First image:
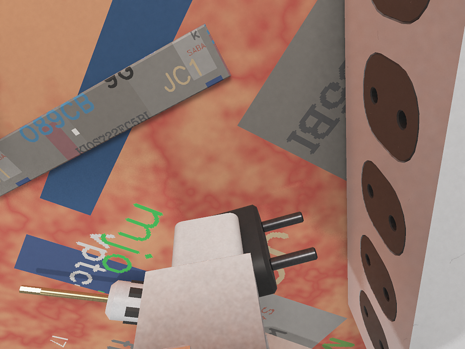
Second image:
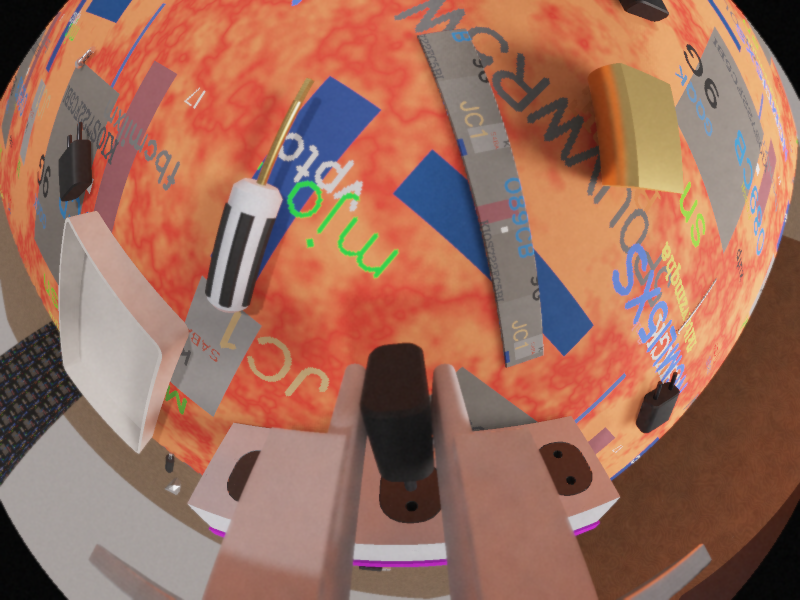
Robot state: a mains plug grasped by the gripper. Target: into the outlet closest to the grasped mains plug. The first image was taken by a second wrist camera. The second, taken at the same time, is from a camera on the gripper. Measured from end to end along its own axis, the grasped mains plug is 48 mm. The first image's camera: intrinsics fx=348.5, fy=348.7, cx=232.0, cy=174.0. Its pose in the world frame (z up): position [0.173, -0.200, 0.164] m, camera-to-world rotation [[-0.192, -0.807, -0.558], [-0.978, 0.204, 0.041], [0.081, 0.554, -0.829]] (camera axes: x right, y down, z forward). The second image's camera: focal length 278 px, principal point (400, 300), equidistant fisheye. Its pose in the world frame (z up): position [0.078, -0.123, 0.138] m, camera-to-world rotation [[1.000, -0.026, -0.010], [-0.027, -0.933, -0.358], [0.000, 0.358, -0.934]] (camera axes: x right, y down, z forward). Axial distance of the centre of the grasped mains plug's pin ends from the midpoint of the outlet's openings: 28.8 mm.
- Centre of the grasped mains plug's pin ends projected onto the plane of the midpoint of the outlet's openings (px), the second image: (410, 500)
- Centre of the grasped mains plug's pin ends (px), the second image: (410, 467)
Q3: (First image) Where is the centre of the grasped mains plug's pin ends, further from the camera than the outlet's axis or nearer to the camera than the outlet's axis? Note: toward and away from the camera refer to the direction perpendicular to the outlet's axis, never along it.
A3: Nearer
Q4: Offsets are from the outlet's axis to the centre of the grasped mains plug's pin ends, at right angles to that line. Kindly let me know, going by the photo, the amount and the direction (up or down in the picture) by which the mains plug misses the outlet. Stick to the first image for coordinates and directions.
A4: Down, 4.6 mm
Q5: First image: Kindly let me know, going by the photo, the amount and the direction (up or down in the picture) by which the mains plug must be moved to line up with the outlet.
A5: Up, 4.6 mm
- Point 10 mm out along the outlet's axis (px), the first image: (354, 211)
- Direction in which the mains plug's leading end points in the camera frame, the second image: [0.12, 0.93, 0.35]
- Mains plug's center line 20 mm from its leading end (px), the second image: (405, 435)
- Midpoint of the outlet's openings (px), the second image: (411, 489)
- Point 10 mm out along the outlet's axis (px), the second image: (411, 479)
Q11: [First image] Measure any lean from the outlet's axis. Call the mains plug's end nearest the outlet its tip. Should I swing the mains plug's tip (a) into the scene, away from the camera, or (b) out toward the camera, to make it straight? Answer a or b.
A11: a
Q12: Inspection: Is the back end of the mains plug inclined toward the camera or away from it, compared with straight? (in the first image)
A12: The back end is inclined 4° away from the camera.
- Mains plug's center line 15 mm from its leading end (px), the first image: (269, 244)
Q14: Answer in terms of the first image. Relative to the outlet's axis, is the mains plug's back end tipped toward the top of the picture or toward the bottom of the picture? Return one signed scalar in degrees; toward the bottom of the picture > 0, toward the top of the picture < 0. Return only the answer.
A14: 4
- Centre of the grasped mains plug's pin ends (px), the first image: (308, 233)
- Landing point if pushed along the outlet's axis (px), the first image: (387, 217)
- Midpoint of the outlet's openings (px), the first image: (380, 206)
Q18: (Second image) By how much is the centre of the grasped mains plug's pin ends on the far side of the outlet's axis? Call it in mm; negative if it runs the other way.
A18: -6.0
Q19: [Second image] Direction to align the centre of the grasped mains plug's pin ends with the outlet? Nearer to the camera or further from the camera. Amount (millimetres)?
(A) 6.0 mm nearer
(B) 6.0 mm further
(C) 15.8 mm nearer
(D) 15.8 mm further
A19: B
